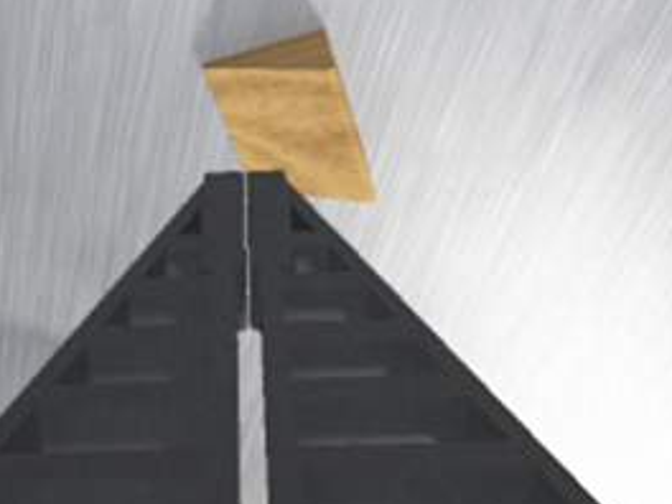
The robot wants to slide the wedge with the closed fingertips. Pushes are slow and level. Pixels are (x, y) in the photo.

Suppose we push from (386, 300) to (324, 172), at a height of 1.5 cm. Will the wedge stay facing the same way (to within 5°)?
Yes.
